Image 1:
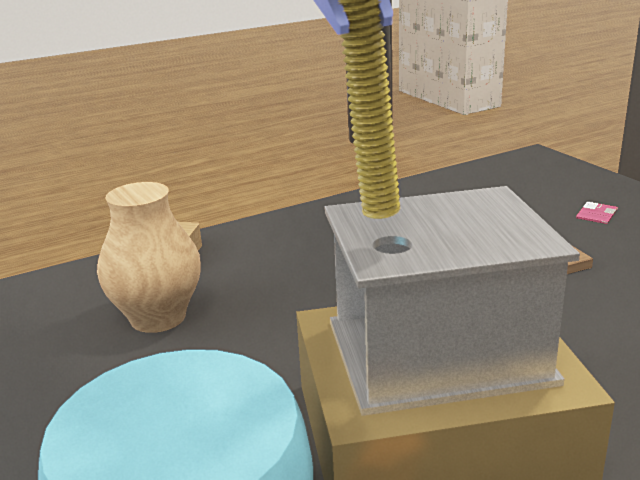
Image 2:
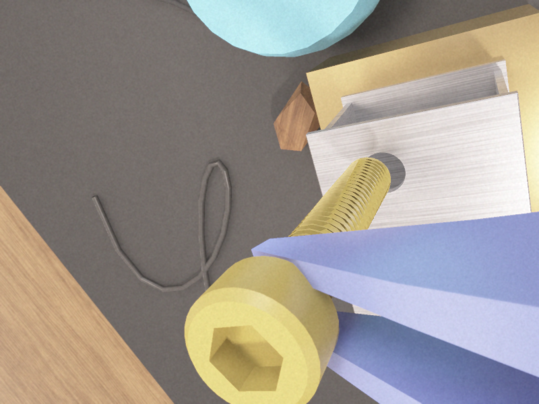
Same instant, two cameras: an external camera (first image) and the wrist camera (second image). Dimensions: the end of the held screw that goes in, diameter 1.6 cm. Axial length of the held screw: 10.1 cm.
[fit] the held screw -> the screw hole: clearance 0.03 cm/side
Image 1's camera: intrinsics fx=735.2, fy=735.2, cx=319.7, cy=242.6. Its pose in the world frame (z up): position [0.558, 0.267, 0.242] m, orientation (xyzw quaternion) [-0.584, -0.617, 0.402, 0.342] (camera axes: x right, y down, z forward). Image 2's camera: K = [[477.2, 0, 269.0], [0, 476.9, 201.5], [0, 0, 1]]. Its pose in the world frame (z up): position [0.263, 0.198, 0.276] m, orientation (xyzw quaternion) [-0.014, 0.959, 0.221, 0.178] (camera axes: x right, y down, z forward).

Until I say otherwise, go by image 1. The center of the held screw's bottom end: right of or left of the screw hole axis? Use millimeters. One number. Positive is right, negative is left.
-4.4

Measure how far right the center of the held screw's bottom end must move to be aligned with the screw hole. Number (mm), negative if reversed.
4.4

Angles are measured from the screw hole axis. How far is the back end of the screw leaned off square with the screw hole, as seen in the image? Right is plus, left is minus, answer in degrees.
-5.0°

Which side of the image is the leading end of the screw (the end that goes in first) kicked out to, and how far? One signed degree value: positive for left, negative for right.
-5.0°

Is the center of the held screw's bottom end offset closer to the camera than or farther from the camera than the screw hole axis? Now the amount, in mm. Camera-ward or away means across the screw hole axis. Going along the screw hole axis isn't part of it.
2.7 mm closer

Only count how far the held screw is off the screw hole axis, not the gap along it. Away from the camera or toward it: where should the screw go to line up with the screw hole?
Away from it

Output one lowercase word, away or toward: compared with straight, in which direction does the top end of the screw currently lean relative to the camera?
toward

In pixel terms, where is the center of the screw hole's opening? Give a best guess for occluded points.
(392, 244)

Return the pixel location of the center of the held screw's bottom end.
(381, 210)

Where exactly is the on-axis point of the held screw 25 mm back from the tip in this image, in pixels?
(375, 152)

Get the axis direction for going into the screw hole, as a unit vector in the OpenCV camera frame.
[0.05, 0.90, 0.44]

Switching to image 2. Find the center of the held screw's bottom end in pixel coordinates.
(368, 178)

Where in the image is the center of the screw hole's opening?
(382, 173)

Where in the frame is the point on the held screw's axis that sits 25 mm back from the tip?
(351, 202)

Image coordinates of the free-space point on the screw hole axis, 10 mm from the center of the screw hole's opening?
(378, 183)

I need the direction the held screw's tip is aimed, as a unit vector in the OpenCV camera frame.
[0.38, -0.34, 0.86]

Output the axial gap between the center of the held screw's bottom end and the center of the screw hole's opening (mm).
16.5

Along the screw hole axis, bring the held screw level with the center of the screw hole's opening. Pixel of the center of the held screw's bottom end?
(376, 161)

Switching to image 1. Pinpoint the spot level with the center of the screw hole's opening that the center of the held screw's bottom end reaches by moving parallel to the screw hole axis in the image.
(381, 247)
